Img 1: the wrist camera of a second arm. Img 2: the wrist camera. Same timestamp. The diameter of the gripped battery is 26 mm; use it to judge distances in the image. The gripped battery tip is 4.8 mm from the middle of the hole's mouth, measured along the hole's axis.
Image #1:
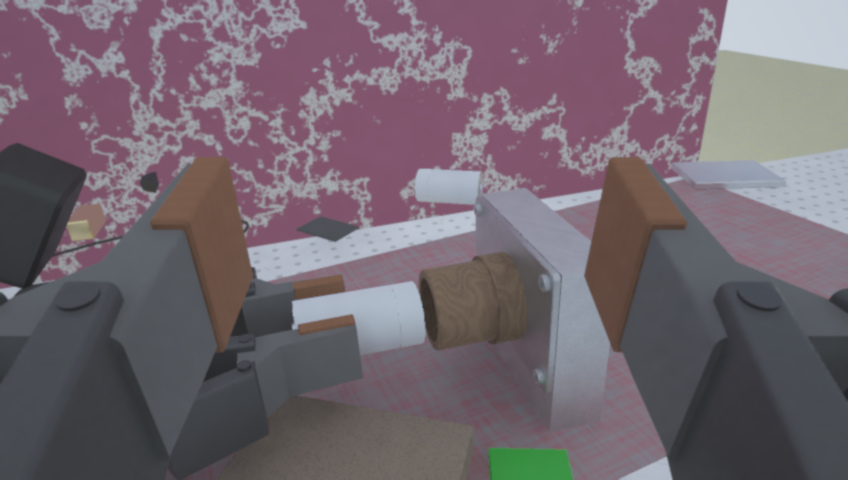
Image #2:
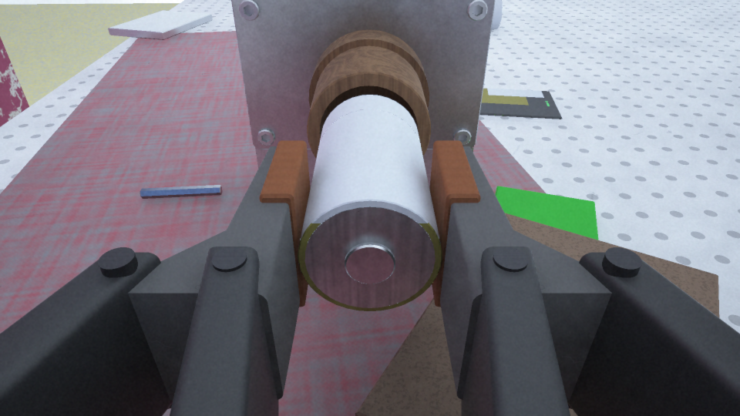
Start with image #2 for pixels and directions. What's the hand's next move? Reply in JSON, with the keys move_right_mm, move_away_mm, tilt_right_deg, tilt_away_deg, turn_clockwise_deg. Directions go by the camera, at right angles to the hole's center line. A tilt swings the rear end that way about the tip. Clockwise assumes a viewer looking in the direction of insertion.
{"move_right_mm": -0.3, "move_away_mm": 0.1, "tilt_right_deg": 0, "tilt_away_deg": 0, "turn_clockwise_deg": 0}
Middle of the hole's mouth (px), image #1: (428, 309)
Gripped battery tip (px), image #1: (417, 312)
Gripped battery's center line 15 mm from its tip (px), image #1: (382, 318)
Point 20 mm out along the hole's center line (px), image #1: (381, 318)
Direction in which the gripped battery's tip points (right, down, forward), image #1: [0.97, -0.14, 0.21]
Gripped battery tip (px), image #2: (369, 141)
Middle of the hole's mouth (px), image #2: (368, 133)
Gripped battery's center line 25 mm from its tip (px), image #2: (369, 189)
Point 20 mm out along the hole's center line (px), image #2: (368, 168)
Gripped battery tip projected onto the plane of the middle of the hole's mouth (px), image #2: (369, 133)
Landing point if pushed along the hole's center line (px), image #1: (428, 310)
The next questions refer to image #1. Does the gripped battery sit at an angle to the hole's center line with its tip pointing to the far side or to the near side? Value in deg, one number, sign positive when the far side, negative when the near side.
0
